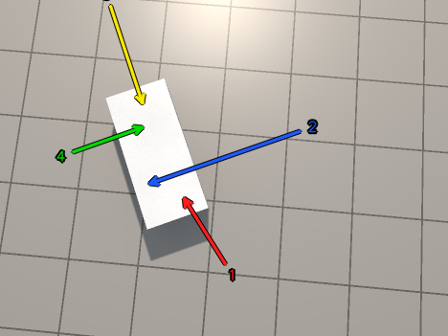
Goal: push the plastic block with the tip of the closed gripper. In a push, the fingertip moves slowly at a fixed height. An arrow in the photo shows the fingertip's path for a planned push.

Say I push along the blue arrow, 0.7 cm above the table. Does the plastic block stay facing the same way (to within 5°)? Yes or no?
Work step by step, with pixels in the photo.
The push goes from [299, 131] to [149, 183].
In the photo, it goes mostly left.
The center of mass is at [159, 154].
The push's line passes below the center of mass.
Pushing left, below the center of mass, turns it clockwise.
Answer: No
